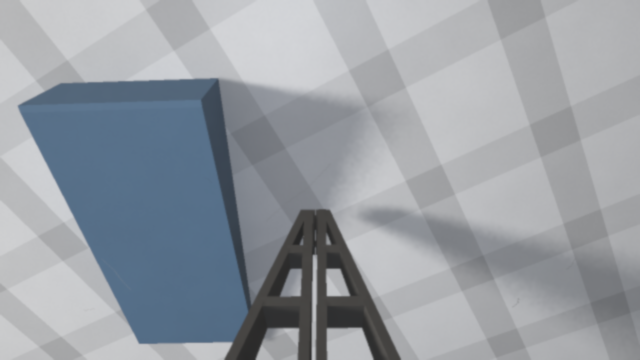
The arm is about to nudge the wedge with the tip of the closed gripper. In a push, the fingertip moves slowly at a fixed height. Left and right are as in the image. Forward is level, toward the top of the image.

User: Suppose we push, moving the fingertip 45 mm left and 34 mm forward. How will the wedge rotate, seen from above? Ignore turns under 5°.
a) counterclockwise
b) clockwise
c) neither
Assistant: a
